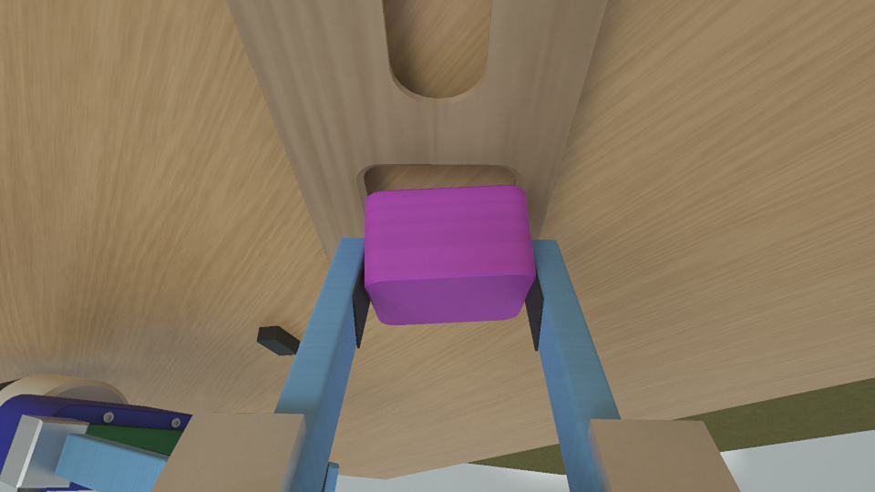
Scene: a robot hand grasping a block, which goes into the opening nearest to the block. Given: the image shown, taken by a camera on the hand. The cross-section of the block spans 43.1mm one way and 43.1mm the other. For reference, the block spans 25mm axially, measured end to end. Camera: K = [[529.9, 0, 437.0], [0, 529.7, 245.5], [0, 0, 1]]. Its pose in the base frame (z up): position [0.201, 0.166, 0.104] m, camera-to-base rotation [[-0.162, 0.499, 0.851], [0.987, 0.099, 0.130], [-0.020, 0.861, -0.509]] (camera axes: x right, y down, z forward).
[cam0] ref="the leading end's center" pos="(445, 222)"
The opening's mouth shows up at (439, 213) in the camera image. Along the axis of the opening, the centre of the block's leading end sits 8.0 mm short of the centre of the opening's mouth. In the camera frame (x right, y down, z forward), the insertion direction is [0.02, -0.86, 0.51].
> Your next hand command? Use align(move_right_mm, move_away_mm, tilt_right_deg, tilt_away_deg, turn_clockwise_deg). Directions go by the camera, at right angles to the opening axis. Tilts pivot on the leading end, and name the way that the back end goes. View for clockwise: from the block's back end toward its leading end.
align(-1.6, 7.0, -4, -7, 0)

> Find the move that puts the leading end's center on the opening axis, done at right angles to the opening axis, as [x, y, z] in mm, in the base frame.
[7.2, -0.5, 0.0]

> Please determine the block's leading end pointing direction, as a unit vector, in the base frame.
[-0.11, -0.09, -0.99]

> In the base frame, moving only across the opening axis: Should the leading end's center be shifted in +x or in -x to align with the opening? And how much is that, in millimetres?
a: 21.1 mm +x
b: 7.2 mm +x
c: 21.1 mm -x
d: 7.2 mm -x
b
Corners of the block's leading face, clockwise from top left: (365, 191), (525, 183), (507, 246), (382, 252)
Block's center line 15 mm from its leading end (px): (447, 269)
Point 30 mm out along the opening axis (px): (438, 300)
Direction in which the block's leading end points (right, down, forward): [-0.05, -0.92, 0.39]
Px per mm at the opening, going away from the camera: 1.8
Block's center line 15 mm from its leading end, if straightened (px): (444, 267)
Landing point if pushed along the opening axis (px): (445, 200)
